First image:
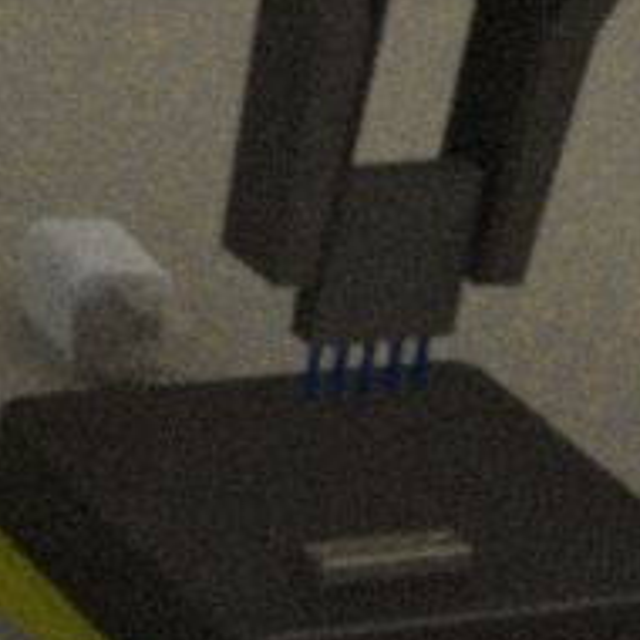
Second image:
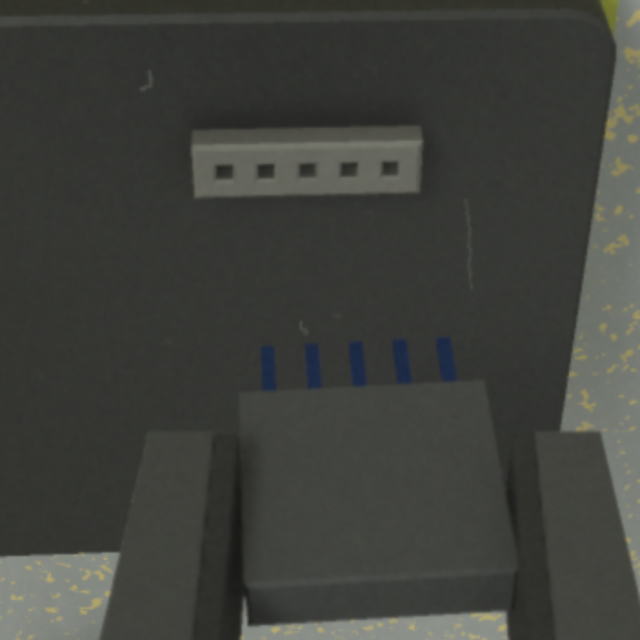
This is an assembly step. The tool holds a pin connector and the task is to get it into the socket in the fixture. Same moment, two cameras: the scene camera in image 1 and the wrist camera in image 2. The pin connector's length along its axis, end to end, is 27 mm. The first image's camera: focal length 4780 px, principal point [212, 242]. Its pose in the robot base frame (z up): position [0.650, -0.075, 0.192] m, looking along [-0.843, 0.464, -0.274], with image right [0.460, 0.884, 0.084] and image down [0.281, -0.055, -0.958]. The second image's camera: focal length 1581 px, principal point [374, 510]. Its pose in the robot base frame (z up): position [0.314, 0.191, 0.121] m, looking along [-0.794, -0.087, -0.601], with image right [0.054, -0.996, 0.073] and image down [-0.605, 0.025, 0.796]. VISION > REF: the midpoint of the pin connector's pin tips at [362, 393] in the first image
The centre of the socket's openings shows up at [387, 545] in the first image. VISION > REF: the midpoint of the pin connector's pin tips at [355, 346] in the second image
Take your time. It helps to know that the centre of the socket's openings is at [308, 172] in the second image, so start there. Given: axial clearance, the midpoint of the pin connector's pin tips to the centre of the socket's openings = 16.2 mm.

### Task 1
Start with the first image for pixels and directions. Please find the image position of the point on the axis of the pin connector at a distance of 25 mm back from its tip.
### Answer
[397, 182]
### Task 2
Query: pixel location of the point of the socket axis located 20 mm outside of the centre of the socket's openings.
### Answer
[416, 380]
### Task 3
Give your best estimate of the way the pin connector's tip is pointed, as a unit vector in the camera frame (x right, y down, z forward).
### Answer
[-0.14, 0.92, 0.37]
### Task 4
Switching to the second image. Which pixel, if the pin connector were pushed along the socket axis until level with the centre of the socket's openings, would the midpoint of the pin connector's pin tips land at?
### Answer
[342, 225]
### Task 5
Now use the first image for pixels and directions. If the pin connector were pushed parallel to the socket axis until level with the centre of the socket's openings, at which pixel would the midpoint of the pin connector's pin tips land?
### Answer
[340, 525]
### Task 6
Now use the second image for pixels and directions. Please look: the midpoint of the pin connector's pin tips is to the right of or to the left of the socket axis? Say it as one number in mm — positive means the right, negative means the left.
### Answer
2.5
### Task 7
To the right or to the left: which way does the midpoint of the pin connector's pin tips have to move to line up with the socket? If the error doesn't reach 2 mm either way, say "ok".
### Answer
left
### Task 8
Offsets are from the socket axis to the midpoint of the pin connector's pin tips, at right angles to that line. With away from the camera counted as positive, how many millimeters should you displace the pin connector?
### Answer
-5.7 mm
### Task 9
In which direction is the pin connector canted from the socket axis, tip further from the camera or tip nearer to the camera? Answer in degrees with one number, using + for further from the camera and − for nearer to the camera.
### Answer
0.0
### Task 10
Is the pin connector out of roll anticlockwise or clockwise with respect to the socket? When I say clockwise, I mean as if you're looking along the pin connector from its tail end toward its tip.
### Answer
anticlockwise
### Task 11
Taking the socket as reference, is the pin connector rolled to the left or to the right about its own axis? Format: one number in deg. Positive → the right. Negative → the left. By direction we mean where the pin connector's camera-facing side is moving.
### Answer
-1.5
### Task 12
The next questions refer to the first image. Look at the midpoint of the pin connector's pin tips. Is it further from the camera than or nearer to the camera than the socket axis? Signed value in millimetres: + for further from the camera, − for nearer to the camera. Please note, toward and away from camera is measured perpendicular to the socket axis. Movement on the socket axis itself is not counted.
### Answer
2.9
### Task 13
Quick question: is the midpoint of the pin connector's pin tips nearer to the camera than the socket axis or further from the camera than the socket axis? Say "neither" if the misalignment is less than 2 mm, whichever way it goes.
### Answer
further
